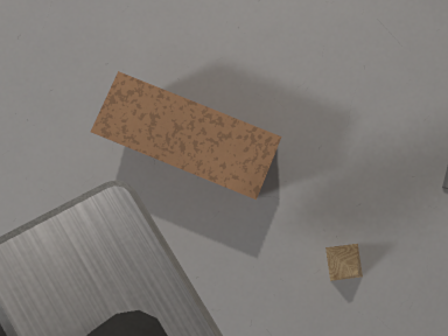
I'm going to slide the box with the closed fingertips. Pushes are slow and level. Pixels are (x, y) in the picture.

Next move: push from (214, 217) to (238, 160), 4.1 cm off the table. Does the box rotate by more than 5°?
Yes
